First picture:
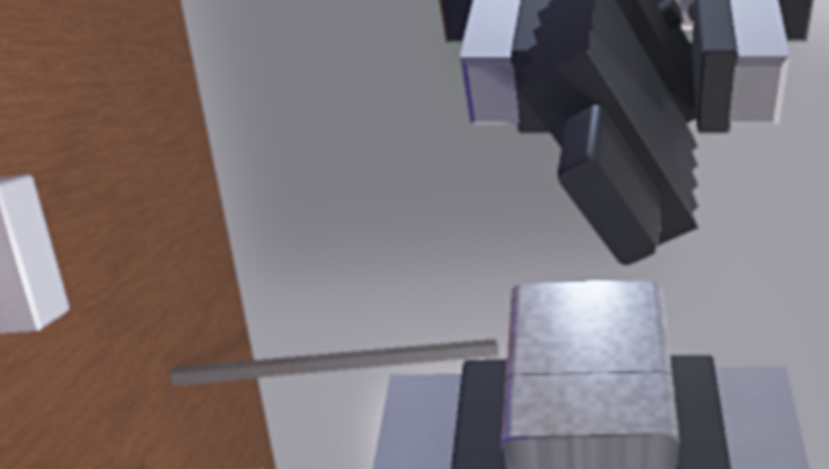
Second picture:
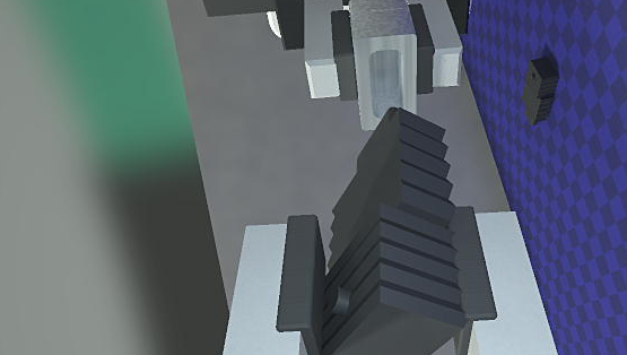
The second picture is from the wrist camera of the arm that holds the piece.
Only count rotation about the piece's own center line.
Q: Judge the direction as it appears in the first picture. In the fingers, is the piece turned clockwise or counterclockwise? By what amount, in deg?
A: 31 degrees counterclockwise
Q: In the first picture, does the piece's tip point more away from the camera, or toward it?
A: toward
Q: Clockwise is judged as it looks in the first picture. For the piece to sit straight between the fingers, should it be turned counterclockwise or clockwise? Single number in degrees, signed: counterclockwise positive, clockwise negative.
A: -31
